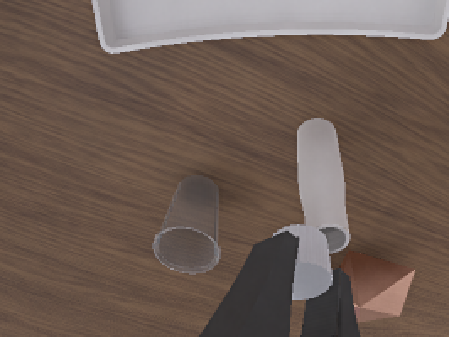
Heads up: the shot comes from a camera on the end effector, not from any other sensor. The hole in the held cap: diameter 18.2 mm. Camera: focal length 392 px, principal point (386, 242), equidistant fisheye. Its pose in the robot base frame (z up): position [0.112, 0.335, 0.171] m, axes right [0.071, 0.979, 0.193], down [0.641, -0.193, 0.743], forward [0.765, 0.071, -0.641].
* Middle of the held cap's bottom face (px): (298, 245)
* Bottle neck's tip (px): (328, 240)
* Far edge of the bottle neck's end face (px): (329, 254)
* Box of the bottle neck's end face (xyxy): [306, 224, 350, 254]
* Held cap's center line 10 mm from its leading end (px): (299, 266)
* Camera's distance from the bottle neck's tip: 14.8 cm
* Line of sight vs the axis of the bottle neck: 48°
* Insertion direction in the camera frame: [-0.19, -0.74, 0.64]
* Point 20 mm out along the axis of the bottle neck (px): (334, 283)
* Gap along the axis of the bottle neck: 1 mm
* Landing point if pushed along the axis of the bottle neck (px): (298, 243)
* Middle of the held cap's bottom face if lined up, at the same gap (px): (328, 241)
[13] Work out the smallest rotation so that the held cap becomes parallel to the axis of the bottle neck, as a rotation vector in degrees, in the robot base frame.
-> [0, 0, 0]
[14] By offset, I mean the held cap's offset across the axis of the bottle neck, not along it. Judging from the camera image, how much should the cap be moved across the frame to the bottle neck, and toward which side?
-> 12 mm toward the right
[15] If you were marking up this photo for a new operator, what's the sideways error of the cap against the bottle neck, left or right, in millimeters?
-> Left, 12 mm
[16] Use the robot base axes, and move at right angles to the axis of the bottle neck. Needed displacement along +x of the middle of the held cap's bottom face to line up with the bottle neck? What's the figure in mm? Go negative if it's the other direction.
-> 1
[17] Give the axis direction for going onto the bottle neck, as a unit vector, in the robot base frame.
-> [0.00, 0.00, -1.00]
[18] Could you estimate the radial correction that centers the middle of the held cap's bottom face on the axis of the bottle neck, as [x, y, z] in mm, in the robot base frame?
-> [1.3, 11.5, 0.0]
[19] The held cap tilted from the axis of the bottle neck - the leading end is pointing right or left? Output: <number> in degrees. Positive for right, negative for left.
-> 0
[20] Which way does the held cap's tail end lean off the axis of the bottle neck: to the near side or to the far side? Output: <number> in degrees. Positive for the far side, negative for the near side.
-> 0
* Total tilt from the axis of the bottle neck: 0°
